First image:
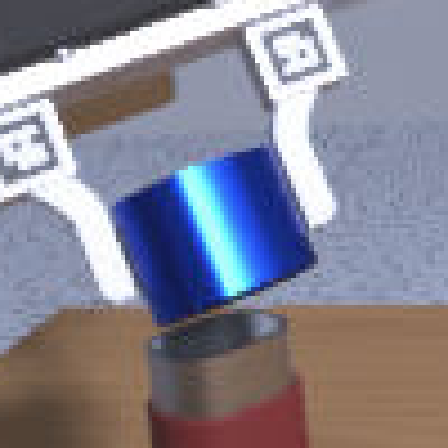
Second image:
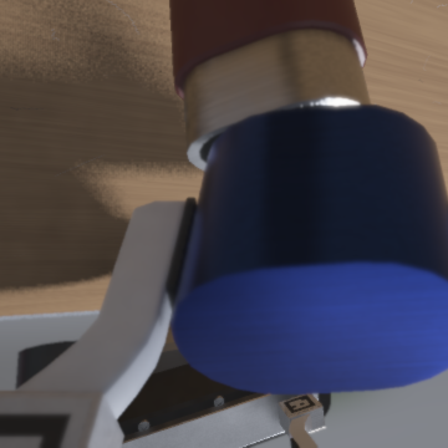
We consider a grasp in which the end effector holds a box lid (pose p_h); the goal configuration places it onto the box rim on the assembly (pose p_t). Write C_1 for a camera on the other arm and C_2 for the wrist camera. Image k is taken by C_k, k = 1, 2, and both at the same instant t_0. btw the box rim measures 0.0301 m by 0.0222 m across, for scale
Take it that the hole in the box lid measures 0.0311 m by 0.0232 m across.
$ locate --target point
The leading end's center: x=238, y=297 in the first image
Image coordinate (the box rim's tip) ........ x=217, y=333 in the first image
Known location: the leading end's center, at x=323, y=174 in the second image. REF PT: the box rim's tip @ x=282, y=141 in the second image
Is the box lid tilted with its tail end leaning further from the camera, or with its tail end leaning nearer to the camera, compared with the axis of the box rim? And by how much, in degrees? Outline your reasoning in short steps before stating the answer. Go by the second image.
If it were straight, the box lid would be seen about 70° from end-on
It's seen about 46° from end-on
Its tail end leans 70 - 46 = 24° nearer to the camera, so its leading end points further from the camera
Answer: nearer, 24 degrees

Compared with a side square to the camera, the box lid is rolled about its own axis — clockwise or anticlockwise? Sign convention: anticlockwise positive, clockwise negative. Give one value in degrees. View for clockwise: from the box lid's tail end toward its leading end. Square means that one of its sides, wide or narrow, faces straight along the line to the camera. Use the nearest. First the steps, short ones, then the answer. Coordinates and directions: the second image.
Across its leading end, its midline runs from x=210, y=183 to x=439, y=165
Square to the camera, that would run from x=208, y=174 to x=438, y=174
So it's rolled about 6° anticlockwise
Answer: 6

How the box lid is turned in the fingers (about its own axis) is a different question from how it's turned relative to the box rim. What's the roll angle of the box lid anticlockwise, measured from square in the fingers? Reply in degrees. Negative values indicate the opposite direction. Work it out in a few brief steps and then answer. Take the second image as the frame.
Across its leading end, its midline runs from x=210, y=183 to x=439, y=165
Square in the fingers, that would run from x=208, y=174 to x=438, y=174
So it's rolled about 6° anticlockwise
Answer: 6

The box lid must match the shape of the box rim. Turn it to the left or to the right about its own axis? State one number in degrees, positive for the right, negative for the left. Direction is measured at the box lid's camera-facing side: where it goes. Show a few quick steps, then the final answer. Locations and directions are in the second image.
Across its leading end, its midline runs from x=210, y=183 to x=439, y=165
Matched to the box rim, that would run from x=222, y=204 to x=434, y=140
So it's rolled about 17° to the right
Answer: -17

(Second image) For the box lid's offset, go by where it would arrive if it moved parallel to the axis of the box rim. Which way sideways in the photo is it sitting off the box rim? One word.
right

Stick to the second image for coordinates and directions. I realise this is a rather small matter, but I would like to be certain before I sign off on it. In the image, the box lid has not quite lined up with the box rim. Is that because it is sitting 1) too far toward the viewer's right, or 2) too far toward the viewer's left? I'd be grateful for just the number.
1

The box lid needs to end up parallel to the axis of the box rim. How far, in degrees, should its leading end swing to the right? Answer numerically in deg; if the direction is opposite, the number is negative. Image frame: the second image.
-8

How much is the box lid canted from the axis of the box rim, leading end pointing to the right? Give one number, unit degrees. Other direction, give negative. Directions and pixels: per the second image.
8
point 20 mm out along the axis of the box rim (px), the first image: x=205, y=239
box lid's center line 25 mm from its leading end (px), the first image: x=192, y=184
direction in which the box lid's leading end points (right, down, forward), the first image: [0.37, 0.91, -0.16]
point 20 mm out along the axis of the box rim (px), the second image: x=302, y=269
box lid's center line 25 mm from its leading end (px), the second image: x=323, y=327
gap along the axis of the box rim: 6.6 mm
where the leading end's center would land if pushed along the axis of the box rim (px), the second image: x=316, y=135
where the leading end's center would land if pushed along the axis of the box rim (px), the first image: x=242, y=327
